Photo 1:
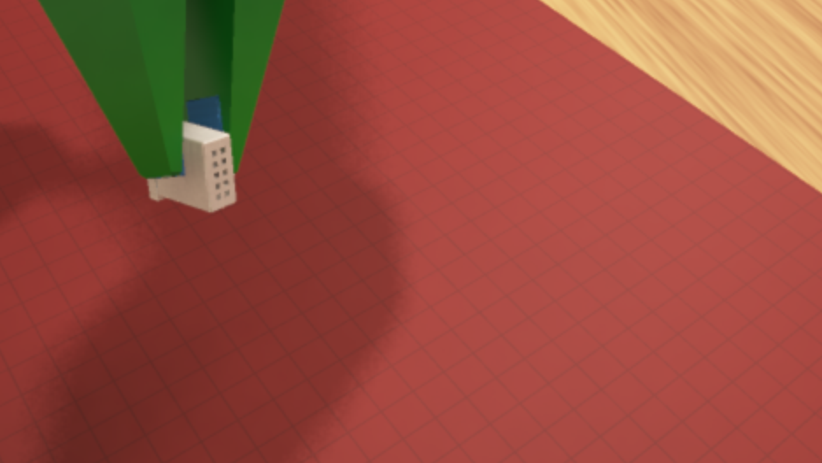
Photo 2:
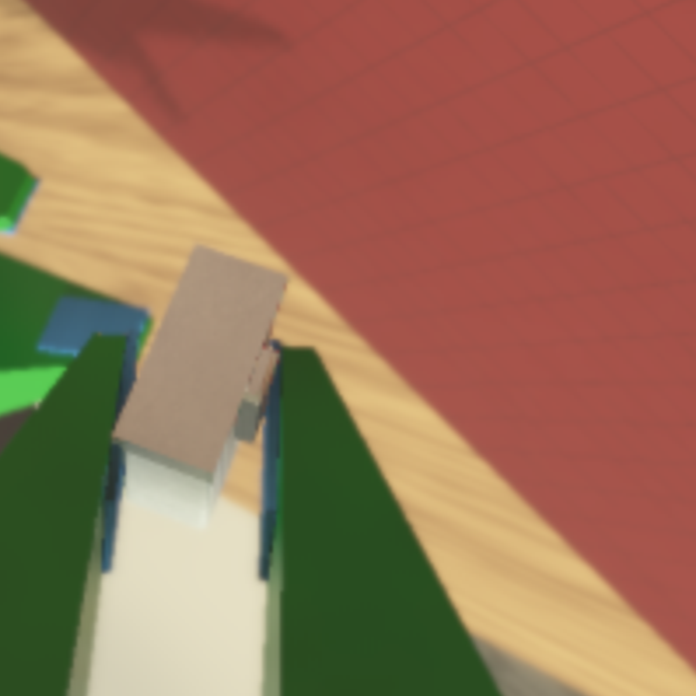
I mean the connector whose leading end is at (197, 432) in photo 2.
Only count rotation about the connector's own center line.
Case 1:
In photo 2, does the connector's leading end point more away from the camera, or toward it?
away
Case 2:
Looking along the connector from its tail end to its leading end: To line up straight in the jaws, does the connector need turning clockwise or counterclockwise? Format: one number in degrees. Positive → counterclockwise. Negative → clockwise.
+17
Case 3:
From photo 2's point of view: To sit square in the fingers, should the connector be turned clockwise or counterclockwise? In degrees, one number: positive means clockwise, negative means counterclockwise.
-17
